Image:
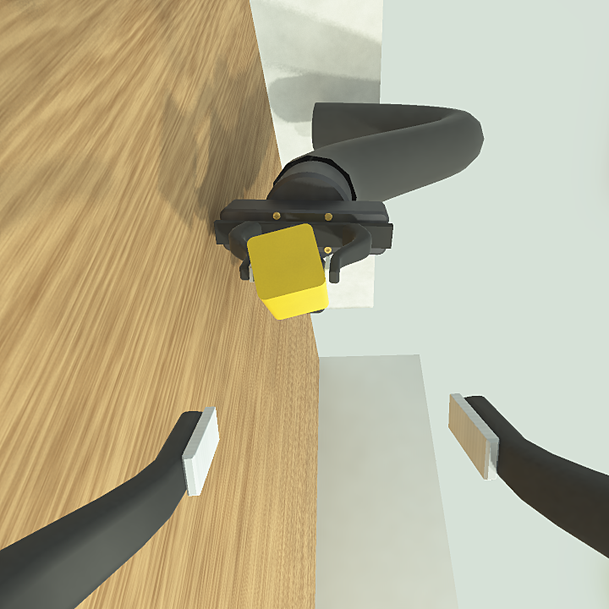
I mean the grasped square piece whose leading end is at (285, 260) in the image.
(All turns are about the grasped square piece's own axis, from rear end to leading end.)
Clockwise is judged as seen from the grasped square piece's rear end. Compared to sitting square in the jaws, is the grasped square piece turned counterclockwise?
no
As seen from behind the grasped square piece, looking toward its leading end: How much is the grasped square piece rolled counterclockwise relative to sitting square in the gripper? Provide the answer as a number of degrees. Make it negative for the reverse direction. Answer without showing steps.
-17
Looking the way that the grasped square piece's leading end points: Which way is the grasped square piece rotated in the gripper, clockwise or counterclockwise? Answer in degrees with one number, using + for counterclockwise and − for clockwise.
-17
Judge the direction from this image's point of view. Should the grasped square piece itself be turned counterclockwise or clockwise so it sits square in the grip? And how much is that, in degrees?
clockwise, 17 degrees
